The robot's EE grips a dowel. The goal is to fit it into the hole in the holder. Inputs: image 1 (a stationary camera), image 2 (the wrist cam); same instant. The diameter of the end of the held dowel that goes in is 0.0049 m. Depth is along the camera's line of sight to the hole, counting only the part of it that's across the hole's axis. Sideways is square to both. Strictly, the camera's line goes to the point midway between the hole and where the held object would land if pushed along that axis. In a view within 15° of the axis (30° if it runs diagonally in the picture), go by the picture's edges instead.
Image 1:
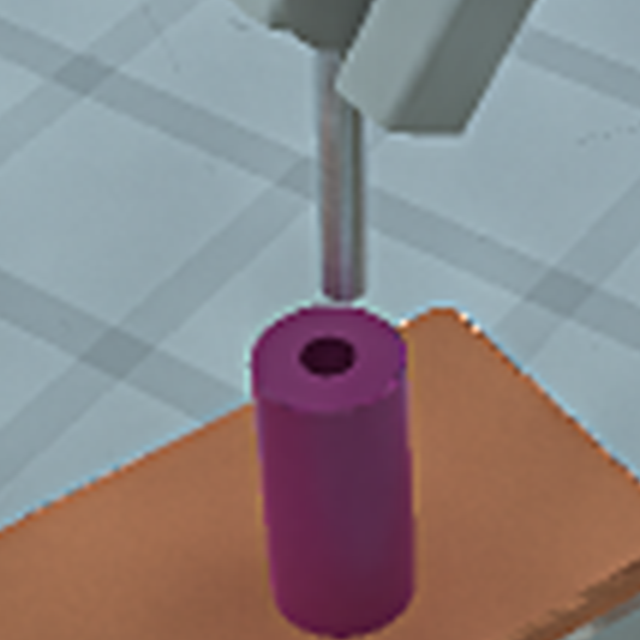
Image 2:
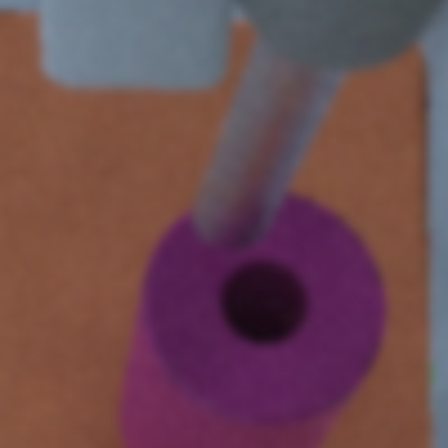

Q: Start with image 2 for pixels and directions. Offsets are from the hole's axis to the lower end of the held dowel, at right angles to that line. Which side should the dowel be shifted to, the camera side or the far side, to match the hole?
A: The camera side, 3.2 mm.
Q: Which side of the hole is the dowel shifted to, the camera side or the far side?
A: The far side, 3.2 mm.
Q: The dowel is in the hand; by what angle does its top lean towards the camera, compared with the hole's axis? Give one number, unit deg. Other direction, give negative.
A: -1
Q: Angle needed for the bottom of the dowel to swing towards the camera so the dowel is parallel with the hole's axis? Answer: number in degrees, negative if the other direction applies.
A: -1
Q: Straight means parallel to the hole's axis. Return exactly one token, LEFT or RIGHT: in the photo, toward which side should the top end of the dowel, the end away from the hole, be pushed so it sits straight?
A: LEFT
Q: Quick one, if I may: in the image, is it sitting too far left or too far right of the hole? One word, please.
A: left
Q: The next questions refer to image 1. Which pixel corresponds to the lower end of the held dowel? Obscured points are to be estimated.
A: [344, 289]
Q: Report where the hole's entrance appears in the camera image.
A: [328, 356]
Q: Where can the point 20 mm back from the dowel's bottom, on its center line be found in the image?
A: [341, 142]
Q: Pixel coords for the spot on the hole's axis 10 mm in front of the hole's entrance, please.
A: [323, 283]
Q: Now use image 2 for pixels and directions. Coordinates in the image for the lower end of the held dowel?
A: [230, 216]
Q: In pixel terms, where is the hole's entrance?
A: [264, 302]
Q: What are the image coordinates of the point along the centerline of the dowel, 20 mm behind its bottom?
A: [281, 99]
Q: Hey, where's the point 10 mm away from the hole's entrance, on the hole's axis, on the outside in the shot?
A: [282, 257]
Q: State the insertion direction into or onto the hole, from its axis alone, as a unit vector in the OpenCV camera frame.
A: [0.01, 0.33, 0.94]
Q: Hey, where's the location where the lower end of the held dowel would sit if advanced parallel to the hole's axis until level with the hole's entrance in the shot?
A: [223, 239]
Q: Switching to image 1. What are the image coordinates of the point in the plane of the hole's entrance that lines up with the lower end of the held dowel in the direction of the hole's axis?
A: [346, 324]
